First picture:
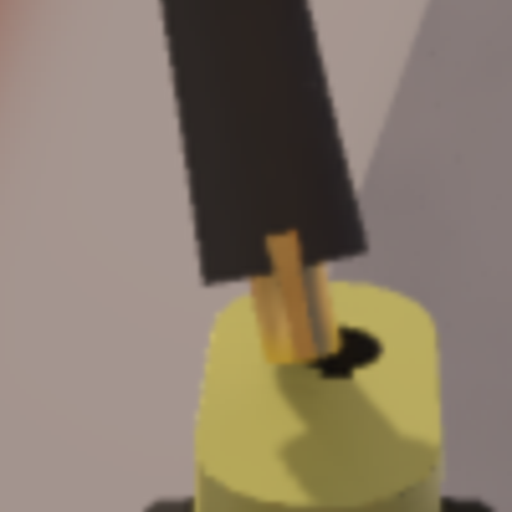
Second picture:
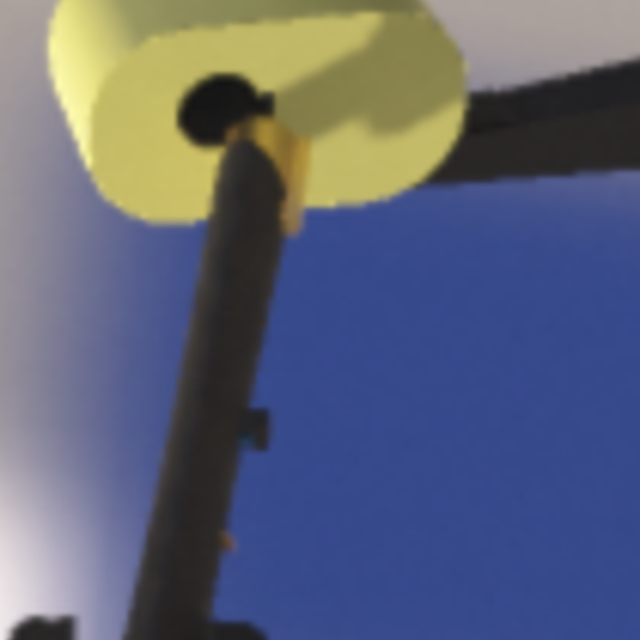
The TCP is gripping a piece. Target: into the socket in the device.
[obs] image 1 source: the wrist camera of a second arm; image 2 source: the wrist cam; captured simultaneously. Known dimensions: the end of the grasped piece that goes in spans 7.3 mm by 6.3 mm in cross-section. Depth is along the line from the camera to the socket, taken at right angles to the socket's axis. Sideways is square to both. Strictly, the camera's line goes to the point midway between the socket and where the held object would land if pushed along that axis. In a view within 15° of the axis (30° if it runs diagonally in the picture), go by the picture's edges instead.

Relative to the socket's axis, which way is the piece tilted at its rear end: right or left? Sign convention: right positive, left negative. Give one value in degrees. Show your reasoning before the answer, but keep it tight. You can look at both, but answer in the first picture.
Tip at (303, 355)
20 mm back along its center line: (255, 111)
If it were straight, that would be at (303, 128)
The difference has a component of 50.1 px left
At about 12.62 px/mm, that's 50.1 / 12.62 = 4.0 mm
Its rear end leans asin(4.0 / 20) = 12° that way, so its tip points right
=> -12
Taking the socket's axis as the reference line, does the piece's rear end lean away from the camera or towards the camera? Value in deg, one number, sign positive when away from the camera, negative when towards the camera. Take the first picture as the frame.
23
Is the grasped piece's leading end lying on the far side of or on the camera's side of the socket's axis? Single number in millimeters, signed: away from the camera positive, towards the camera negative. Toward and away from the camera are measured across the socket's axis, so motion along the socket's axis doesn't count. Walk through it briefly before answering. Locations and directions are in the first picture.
The first picture: tip at (303, 355), socket at (337, 348)
The second picture: tip at (263, 143), socket at (219, 111)
Let g be the gap along the axis, d the offset away from the first picture's camera, and s the offset to the right in the first picture
s ≈ -2.8 mm
In the first picture it looks -0.6 mm out along the axis: 0.86 g + 0.51 d + 0.01 s = -0.6
In the second picture it looks 2.0 mm across the axis (right is positive): -0.92 d + 0.4 s = 2.0
Solving: g = 1.3 mm, d = -3.4 mm
=> -3.4
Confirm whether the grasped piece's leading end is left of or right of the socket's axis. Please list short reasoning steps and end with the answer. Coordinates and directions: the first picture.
Tip at (303, 355), socket at (337, 348)
Gap along the axis ≈ 1.4 mm
Pushed straight in, it lands at (303, 370)
Its miss has a component of 34.5 px left
Scale that way ≈ 12.23 px/mm
Offset = 34.5 / 12.23 = 2.8 mm
=> left
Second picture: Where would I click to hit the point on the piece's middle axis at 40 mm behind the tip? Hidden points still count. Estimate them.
(190, 517)
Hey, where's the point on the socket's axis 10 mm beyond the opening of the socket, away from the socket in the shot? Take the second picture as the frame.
(251, 172)
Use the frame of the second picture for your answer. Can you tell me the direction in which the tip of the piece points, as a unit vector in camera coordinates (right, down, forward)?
[0.17, -0.63, 0.75]
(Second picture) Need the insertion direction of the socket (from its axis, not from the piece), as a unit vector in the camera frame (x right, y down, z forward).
[-0.22, -0.46, 0.86]
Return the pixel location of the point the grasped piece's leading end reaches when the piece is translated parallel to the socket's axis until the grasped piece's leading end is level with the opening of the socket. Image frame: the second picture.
(258, 135)
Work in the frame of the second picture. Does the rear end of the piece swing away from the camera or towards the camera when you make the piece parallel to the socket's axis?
towards
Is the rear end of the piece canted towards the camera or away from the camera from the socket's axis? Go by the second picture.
away
